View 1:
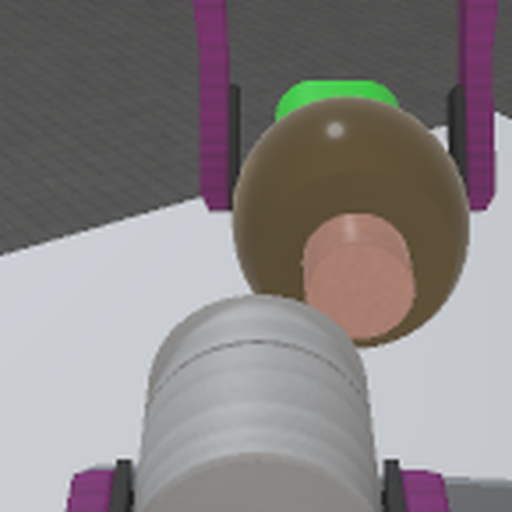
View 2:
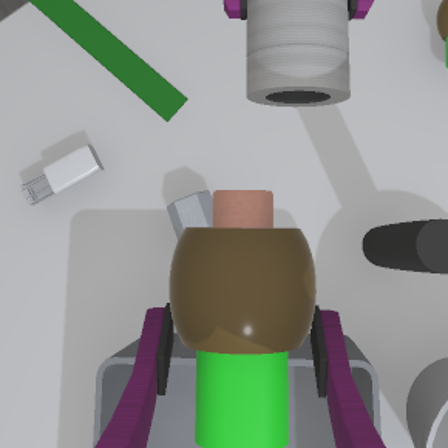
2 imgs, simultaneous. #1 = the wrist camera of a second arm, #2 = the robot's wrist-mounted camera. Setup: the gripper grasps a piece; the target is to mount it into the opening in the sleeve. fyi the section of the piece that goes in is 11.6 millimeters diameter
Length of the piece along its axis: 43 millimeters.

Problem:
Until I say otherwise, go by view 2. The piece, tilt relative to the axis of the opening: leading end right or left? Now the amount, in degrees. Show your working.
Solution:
Leading end at (243,191)
30 mm back along its center line: (242,358)
If it were straight, that would be at (241,359)
The difference has a component of 0.5 px right
At about 5.52 px/mm, that's 0.5 / 5.52 = 0.1 mm
Its tail end leans asin(0.1 / 30) = 0° that way
So: 0 degrees
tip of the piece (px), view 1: (360,292)
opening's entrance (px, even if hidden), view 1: (257,391)
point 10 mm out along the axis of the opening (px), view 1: (257,333)
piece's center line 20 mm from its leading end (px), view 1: (348,208)
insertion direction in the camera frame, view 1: [0.00, 0.30, -0.95]
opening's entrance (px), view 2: (297,97)
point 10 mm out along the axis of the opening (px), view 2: (298,148)
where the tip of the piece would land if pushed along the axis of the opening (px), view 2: (243,97)
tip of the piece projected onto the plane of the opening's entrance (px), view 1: (372,392)
